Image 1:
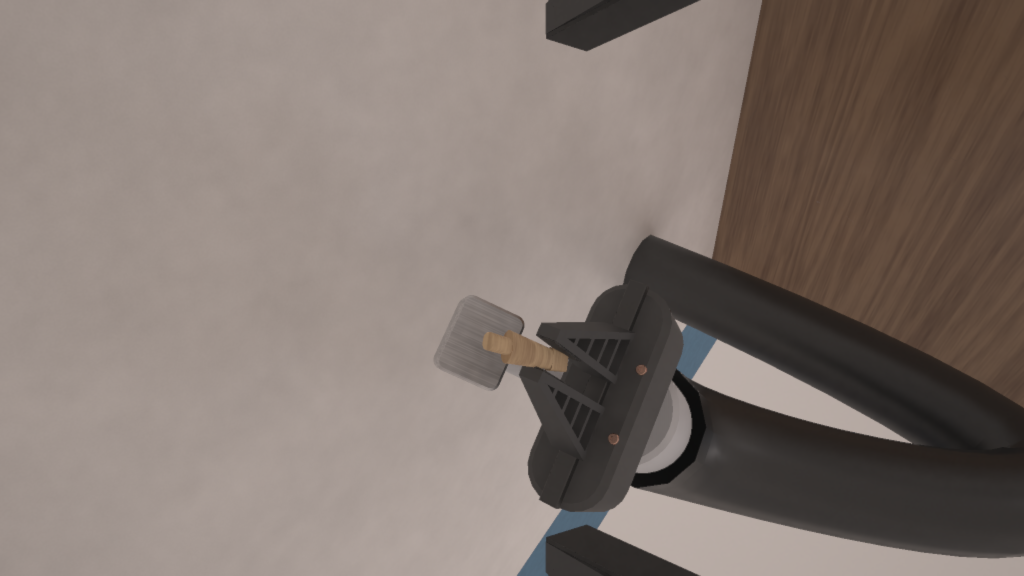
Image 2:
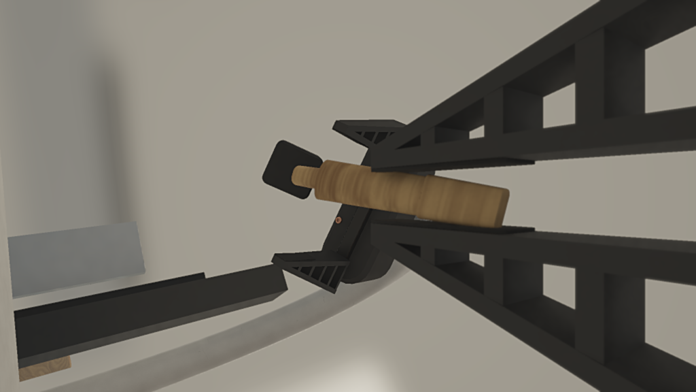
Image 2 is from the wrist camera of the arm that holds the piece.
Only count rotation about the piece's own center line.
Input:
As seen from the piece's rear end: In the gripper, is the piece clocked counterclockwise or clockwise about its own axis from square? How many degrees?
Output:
clockwise, 14.2°

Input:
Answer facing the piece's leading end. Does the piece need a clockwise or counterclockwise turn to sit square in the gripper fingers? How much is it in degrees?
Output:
clockwise, 14.2°

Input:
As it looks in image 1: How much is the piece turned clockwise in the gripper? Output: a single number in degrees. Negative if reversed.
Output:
-14.2

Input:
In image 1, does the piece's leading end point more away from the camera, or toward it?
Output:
toward
